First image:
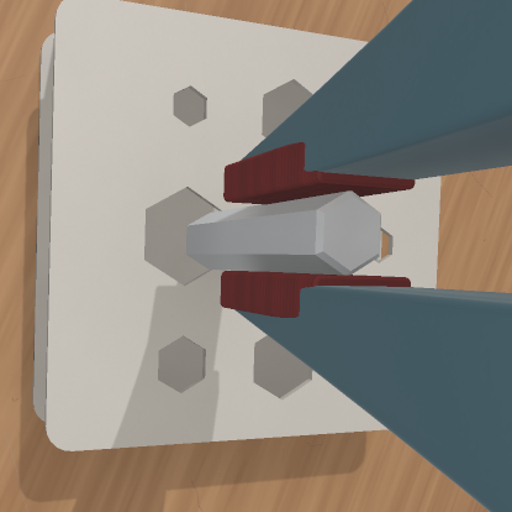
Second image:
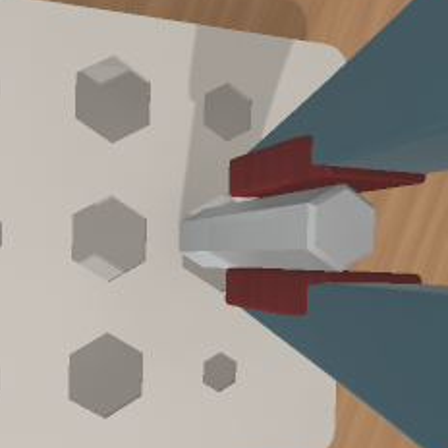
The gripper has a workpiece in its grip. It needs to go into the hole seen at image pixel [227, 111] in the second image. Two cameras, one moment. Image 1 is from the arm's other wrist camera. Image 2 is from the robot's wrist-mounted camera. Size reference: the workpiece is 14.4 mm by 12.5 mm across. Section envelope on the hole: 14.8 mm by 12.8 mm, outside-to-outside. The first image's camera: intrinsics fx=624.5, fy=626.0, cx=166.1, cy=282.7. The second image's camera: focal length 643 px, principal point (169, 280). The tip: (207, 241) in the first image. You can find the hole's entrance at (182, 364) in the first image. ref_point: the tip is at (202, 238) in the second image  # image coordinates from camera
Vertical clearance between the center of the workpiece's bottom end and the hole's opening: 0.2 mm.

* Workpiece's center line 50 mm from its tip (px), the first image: (313, 235)
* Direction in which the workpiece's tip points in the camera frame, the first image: [-0.32, -0.04, 0.95]
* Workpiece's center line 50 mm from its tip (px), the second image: (306, 230)
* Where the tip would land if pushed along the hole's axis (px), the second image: (201, 238)
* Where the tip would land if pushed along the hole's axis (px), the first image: (207, 241)
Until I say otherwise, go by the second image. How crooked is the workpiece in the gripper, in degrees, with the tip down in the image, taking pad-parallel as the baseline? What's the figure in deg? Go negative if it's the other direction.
0
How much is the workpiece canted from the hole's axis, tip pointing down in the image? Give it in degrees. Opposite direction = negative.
0
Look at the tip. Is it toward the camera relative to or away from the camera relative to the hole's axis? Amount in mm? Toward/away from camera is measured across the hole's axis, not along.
Toward, 16.2 mm
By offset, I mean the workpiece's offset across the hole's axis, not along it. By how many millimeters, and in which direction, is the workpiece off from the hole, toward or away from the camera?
16.2 mm toward the camera
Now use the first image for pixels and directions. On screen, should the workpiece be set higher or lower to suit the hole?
lower
